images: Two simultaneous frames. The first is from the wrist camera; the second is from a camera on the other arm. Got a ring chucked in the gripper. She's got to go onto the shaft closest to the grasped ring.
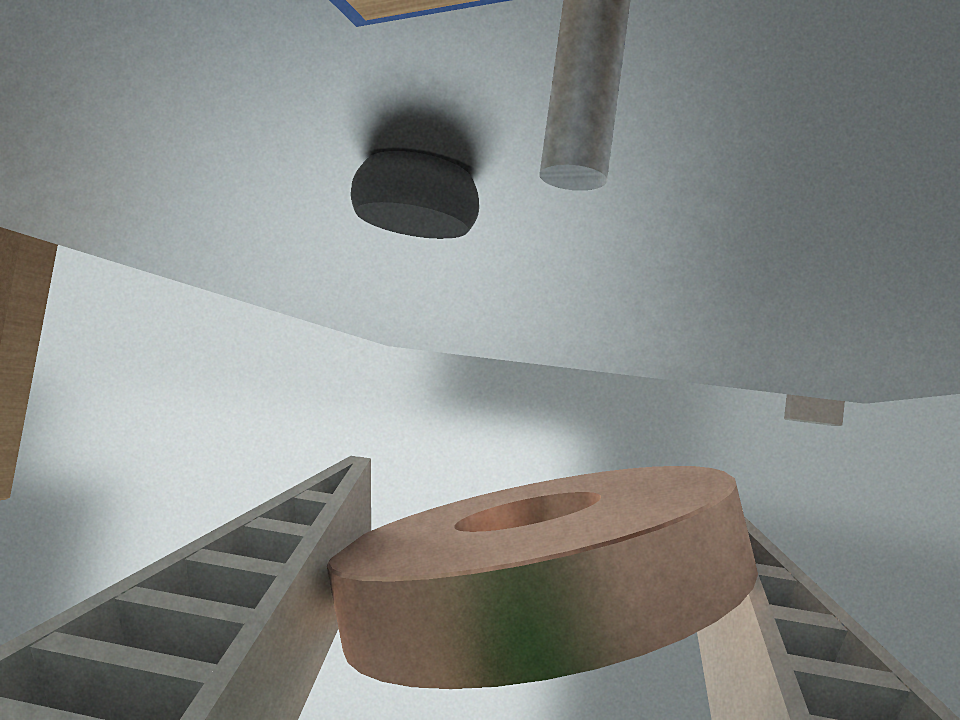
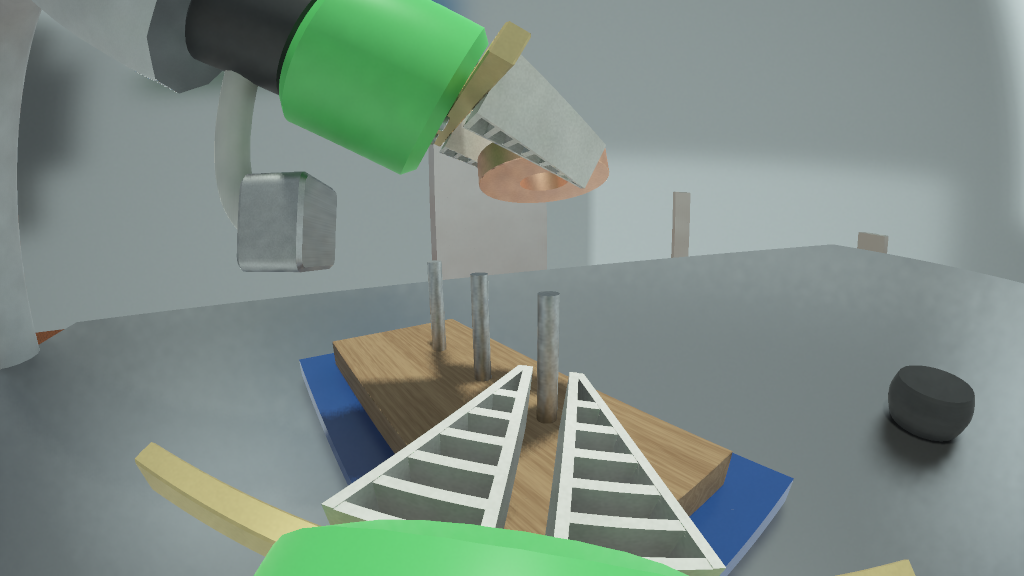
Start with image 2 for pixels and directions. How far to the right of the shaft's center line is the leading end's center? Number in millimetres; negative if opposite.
-1
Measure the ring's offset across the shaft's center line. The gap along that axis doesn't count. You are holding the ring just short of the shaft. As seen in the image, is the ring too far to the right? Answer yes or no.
No
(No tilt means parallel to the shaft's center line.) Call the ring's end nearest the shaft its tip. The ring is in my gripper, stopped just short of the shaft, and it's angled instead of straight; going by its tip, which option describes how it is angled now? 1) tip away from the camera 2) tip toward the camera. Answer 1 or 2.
2
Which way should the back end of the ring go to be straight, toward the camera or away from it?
Toward the camera, by 19°.
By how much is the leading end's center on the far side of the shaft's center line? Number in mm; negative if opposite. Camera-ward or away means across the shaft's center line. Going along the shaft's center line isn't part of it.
-1
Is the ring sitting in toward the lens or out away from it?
in
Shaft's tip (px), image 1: x=572, y=178
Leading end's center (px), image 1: x=527, y=510
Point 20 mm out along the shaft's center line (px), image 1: x=552, y=332
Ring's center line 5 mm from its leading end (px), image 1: x=536, y=551
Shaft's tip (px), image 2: x=548, y=293
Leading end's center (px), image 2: x=544, y=182
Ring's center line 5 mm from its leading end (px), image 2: x=543, y=169
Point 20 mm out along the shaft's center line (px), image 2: x=548, y=241
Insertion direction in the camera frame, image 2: [0.02, 0.98, 0.22]
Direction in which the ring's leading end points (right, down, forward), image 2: [0.08, 0.99, -0.12]
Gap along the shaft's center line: 42 mm
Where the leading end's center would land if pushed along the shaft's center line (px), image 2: x=544, y=293
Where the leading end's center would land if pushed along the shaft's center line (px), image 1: x=572, y=173
